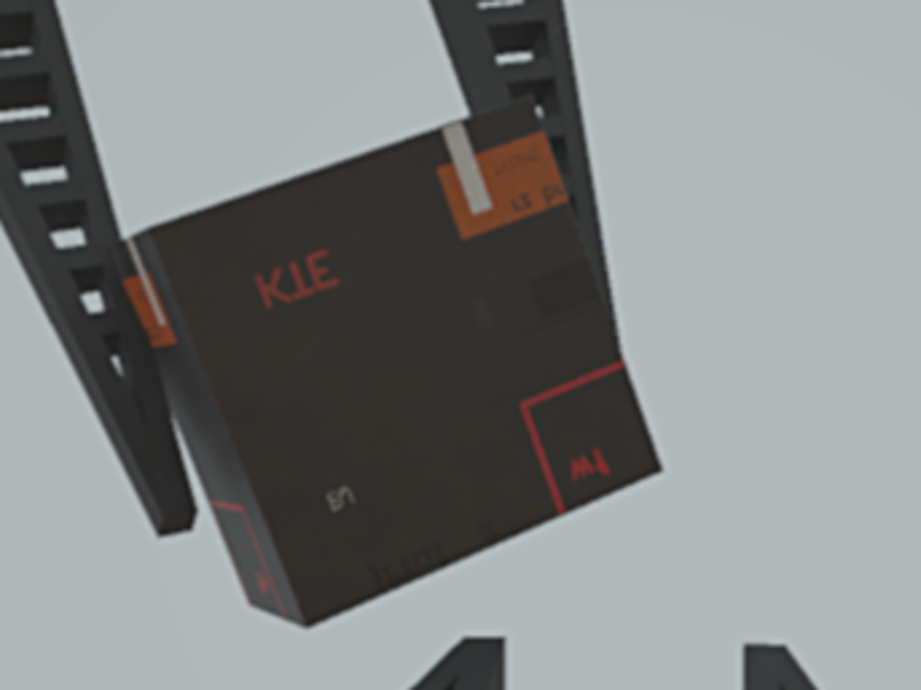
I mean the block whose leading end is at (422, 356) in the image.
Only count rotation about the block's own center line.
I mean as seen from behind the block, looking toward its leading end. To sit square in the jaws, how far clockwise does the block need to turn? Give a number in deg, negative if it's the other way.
-11
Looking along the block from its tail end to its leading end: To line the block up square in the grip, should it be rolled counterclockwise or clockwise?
counterclockwise
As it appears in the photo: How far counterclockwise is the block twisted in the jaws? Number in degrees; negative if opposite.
11
